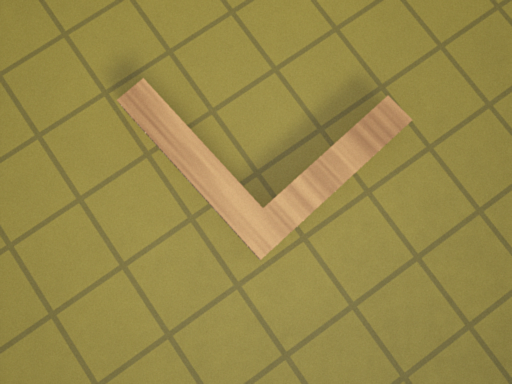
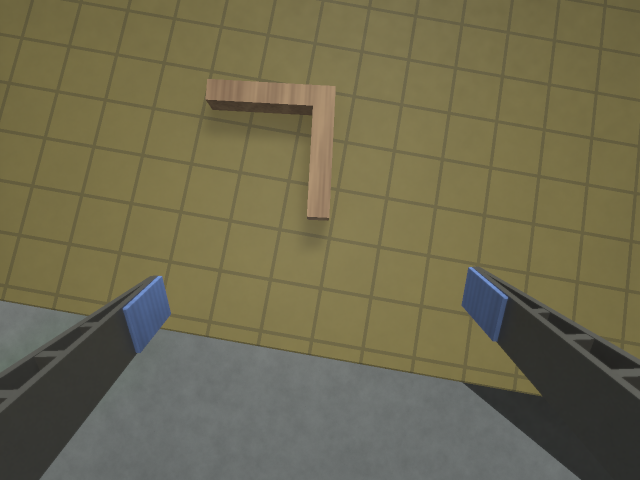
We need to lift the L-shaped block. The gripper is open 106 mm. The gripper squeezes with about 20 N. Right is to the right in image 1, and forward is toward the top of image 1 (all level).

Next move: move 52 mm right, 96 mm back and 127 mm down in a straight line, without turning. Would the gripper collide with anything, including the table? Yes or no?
No
